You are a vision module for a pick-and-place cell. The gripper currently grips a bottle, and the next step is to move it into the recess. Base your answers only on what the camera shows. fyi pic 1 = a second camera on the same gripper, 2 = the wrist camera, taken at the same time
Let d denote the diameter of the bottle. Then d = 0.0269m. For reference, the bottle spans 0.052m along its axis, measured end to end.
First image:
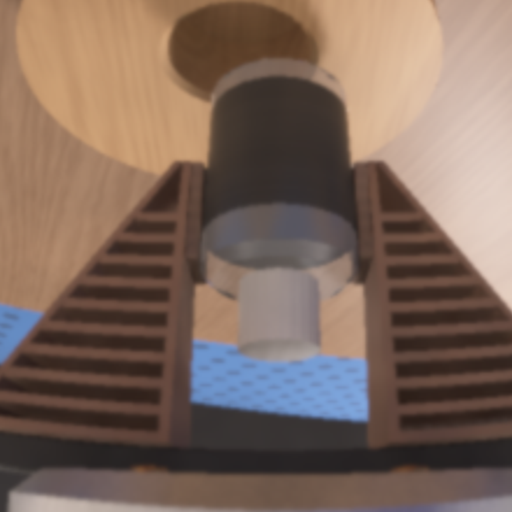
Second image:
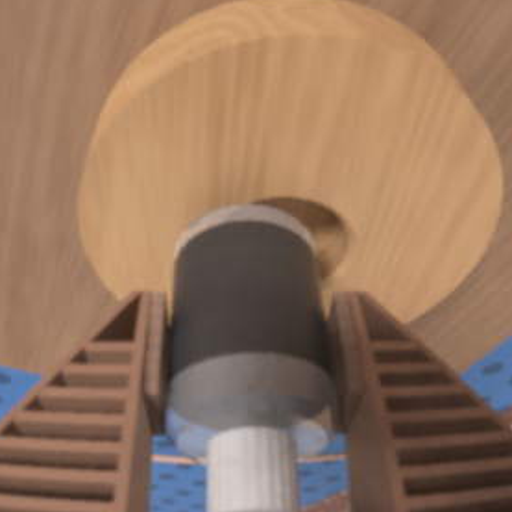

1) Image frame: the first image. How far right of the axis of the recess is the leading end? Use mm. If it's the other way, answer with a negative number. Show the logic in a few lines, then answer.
Leading end at [279, 95], recess at [238, 58]
Gap along the axis ≈ 4.4 mm
Pushed straight in, it lands at [279, 78]
Its miss has a component of 40.8 px right
Scale that way ≈ 4.96 px/mm
Offset = 40.8 / 4.96 = 8.2 mm
So: +8.2

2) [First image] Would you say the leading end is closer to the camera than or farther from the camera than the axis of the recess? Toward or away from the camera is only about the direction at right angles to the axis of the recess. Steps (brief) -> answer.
The first image: leading end at [279, 95], recess at [238, 58]
The second image: leading end at [244, 249], recess at [281, 254]
Let g be the gap along the axis, d the offset away from the first image's camera, and s the offset to the right in the first image
s ≈ 8.2 mm
In the first image it looks 7.0 mm out along the axis: 0.75 g + 0.66 d - 0.03 s = 7.0
In the second image it looks -1.7 mm out along the axis: 0.73 g - 0.67 d - 0.13 s = -1.7
Solving: g = 4.5 mm, d = 5.9 mm
So: Farther

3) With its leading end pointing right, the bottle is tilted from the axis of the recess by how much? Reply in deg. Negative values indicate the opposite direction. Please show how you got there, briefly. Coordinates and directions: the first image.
Leading end at [279, 95]
50 mm back along its center line: [279, 337]
If it were straight, that would be at [279, 337]
The difference has a component of 0.0 px right
At about 6.16 px/mm, that's 0.0 / 6.16 = 0.0 mm
Its back end leans asin(0.0 / 50) = 0° that way
So: 0
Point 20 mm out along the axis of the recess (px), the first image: [234, 142]
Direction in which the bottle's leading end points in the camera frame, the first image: [0.00, -0.78, 0.62]
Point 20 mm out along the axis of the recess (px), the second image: [288, 333]
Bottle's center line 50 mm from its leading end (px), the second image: [253, 506]
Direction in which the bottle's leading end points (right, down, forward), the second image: [0.00, -0.79, 0.61]
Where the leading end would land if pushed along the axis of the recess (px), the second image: [244, 233]
